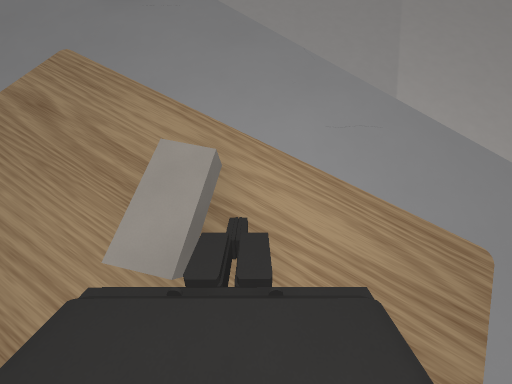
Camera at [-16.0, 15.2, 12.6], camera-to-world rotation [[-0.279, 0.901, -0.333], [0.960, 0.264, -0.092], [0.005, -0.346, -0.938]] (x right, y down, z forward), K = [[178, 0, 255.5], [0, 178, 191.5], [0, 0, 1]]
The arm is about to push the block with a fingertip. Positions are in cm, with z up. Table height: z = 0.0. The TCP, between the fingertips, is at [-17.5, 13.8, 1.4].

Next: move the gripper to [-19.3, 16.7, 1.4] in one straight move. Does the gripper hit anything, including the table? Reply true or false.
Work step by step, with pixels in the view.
Path of the gripper's tip: [239, 225] to [291, 212]
Height above the table: 1.4 cm to 1.4 cm
Nothing is in the way.
Answer: false
